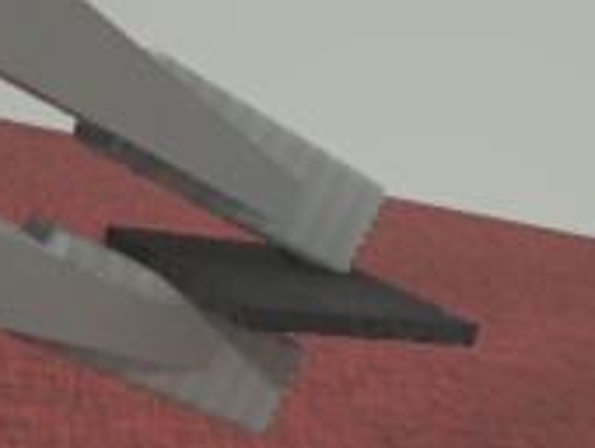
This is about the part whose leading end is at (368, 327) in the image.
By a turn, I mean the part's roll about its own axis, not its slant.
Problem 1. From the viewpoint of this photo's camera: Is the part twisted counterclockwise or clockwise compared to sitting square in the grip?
counterclockwise
